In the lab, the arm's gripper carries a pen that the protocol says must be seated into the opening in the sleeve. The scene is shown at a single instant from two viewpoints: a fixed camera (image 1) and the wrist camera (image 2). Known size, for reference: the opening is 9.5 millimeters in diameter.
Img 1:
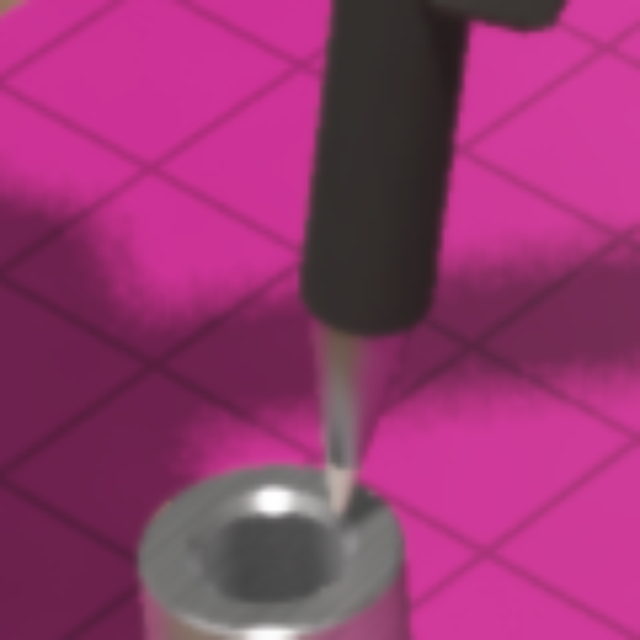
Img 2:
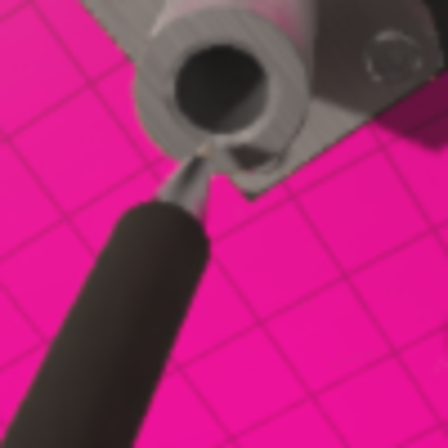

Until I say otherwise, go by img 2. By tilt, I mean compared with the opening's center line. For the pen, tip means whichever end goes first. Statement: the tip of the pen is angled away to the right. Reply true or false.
true
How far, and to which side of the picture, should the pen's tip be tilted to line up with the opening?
6° to the left
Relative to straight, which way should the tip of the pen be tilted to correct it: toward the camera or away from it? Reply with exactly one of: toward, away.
away
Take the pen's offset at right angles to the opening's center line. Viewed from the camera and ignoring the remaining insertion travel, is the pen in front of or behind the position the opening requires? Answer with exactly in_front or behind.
behind
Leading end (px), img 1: (338, 509)
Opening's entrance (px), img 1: (271, 546)
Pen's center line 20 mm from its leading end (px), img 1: (365, 294)
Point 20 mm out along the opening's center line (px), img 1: (251, 312)
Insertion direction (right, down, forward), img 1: [0.00, 0.73, 0.68]
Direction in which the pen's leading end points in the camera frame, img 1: [-0.16, 0.66, 0.73]
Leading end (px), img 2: (210, 144)
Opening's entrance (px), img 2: (221, 92)
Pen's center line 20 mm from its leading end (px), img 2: (162, 242)
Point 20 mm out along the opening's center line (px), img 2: (204, 158)
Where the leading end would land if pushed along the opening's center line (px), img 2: (212, 135)
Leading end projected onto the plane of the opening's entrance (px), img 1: (341, 541)
